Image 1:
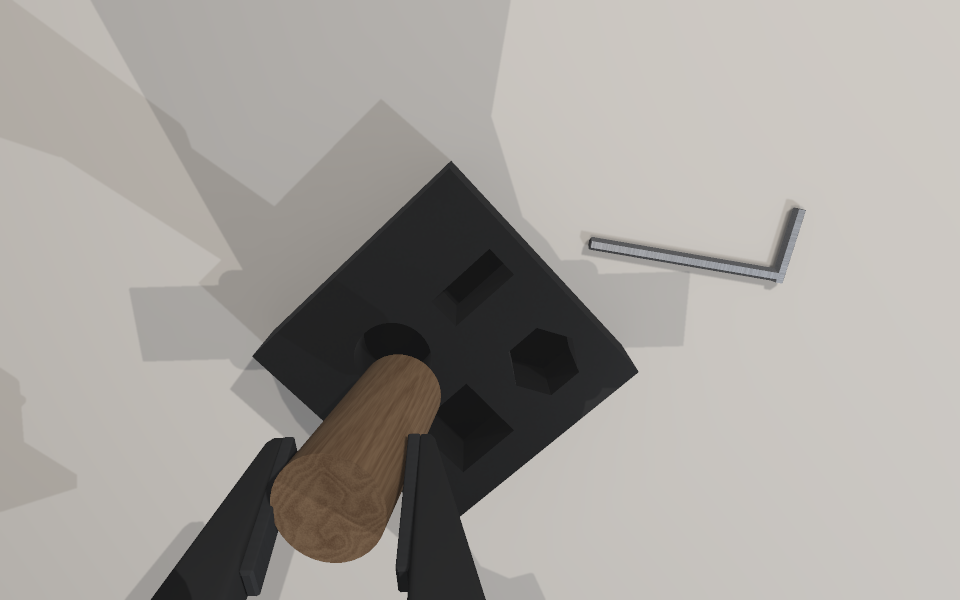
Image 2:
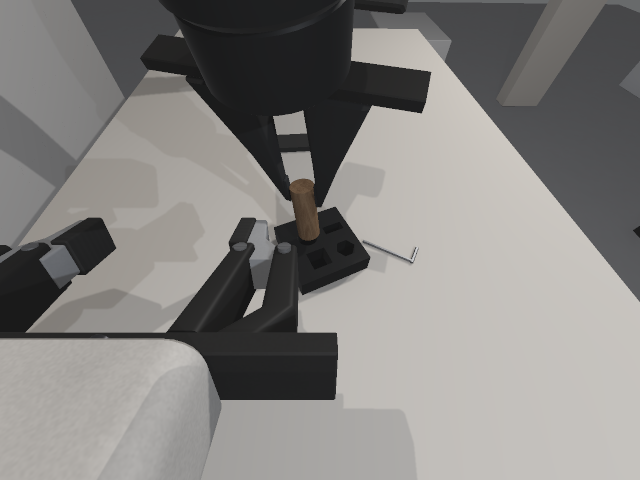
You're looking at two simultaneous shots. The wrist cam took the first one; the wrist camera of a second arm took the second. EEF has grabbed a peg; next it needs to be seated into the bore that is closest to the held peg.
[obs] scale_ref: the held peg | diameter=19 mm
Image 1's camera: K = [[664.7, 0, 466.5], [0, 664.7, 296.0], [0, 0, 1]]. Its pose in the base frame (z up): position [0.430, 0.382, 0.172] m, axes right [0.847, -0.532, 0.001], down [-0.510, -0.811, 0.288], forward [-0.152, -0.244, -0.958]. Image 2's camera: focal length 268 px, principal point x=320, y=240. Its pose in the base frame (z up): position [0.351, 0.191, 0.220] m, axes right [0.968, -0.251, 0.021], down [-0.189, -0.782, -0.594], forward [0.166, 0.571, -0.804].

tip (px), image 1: x=400, y=393
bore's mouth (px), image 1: x=392, y=359
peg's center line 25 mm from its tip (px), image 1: x=371, y=439
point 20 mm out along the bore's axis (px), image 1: x=383, y=394
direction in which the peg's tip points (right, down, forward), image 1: [0.13, -0.21, 0.97]
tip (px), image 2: x=309, y=232
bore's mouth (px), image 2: x=307, y=237
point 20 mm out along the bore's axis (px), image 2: x=307, y=223
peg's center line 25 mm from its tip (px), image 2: x=305, y=211
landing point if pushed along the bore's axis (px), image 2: x=309, y=240
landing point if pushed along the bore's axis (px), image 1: x=405, y=372

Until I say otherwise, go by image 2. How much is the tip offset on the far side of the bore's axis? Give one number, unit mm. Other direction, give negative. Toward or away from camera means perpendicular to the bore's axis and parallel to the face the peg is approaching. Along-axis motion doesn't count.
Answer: -4.3

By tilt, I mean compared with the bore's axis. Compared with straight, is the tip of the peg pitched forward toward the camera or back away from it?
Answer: The tip is pitched forward toward the camera.
